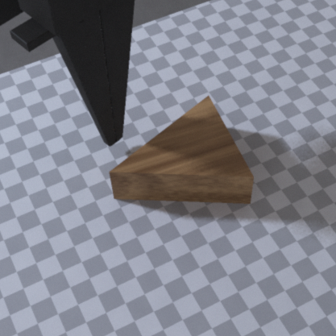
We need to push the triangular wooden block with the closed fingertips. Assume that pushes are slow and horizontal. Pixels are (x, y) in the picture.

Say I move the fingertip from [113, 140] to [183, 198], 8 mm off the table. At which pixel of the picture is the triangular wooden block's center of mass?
[191, 160]

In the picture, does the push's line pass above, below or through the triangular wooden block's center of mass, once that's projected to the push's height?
Below it

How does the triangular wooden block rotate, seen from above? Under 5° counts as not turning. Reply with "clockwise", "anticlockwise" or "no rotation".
anticlockwise
